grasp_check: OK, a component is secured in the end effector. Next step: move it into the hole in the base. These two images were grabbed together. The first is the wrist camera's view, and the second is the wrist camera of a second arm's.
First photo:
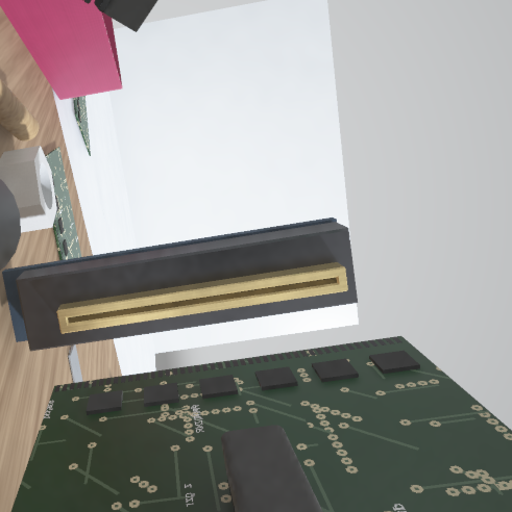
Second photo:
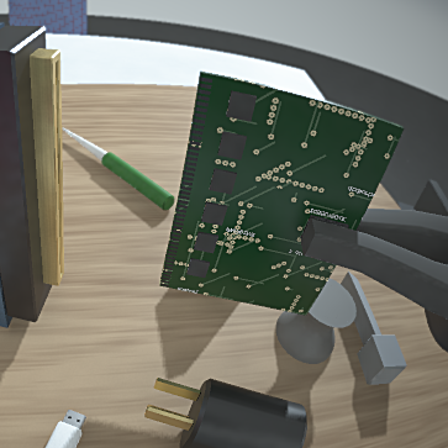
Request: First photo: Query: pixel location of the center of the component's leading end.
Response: (224, 363)
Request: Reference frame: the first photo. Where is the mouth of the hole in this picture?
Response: (200, 301)
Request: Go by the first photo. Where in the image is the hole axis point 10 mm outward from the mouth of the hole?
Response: (203, 310)
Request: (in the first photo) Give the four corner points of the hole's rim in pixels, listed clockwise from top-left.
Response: (72, 317), (331, 278), (331, 284), (73, 323)
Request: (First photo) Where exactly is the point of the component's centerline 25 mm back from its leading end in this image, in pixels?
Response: (240, 414)
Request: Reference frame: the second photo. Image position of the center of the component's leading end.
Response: (177, 196)
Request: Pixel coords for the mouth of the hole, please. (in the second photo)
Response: (59, 186)
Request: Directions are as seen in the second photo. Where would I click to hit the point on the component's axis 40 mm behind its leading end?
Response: (285, 219)
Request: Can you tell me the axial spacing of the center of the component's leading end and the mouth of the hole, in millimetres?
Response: 42 mm
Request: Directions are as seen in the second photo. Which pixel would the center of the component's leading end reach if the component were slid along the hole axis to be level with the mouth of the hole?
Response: (63, 175)
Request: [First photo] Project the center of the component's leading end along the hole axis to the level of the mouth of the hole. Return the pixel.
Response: (208, 312)
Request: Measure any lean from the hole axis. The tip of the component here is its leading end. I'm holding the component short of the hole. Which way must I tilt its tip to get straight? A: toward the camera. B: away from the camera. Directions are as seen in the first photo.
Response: B
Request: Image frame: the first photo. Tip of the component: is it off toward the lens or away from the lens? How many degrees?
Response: Toward the lens, 2°
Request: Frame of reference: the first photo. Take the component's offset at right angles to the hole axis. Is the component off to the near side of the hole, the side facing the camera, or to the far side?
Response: far
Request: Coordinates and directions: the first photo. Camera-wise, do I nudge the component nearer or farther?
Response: nearer
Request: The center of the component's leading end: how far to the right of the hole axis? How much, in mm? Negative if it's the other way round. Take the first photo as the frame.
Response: 1
